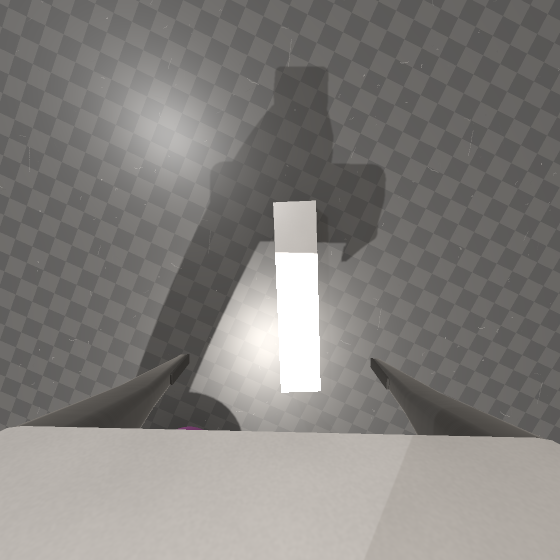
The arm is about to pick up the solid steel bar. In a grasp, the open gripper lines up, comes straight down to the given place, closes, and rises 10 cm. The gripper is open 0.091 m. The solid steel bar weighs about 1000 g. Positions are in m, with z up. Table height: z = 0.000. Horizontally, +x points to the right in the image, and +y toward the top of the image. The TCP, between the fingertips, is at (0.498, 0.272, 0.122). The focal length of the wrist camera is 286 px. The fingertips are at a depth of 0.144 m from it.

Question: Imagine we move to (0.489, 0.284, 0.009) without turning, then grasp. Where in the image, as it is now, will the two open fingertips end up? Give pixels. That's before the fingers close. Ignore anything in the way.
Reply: (219, 295) and (322, 297)

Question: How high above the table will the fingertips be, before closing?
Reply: 0.009 m

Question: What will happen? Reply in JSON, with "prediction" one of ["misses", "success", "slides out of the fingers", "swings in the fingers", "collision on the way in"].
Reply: {"prediction": "success"}

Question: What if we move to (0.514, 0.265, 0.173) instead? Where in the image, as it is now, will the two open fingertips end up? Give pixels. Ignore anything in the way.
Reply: (189, 438) and (467, 445)

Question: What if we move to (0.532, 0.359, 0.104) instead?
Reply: (258, 187) and (431, 190)

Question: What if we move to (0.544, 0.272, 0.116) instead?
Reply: (282, 354) and (457, 358)

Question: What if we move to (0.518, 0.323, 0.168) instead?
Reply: (200, 262) and (484, 267)
